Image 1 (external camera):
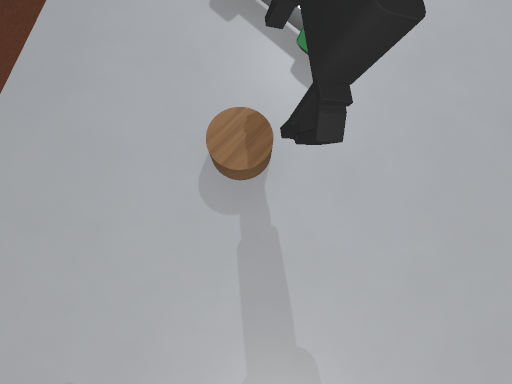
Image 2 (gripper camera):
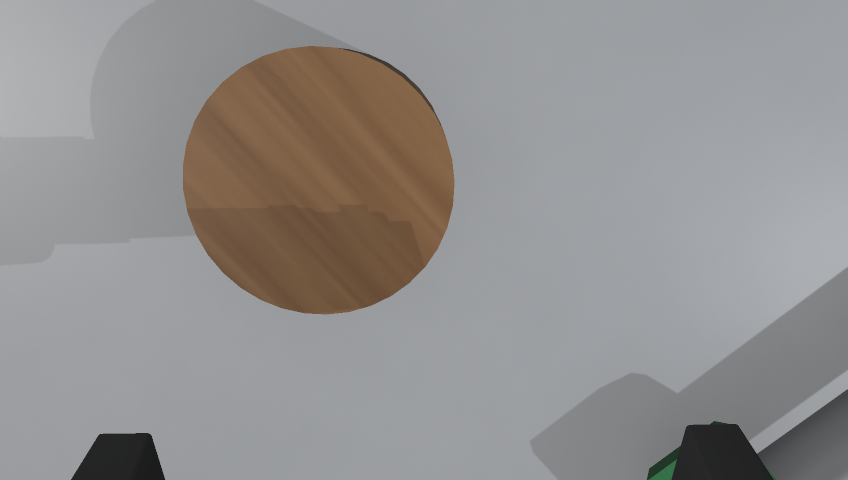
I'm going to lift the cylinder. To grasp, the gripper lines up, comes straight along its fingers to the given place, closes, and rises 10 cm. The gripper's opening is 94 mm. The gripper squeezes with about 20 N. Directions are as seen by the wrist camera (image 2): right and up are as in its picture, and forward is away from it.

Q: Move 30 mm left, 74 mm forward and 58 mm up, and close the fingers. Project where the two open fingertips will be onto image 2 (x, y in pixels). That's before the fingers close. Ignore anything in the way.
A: (145, 177) and (479, 173)

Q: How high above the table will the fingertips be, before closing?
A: 13 mm

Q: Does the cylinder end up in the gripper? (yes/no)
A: yes
